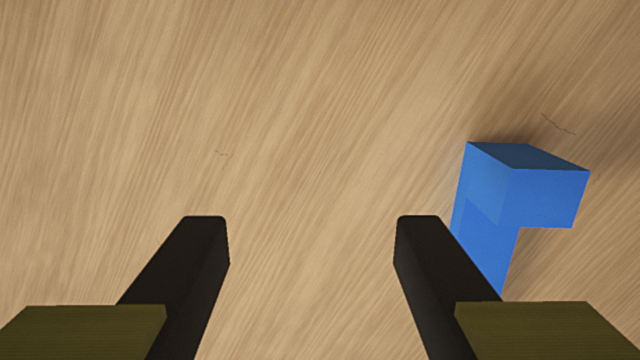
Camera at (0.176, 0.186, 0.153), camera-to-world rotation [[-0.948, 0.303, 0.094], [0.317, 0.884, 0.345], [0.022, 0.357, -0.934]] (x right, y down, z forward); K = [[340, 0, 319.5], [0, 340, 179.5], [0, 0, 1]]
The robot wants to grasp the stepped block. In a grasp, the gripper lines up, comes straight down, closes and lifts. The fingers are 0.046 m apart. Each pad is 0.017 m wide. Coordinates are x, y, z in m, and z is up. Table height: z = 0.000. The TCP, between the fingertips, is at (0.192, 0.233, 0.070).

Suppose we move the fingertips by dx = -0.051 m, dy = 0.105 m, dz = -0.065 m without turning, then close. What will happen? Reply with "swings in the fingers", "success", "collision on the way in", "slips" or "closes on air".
success
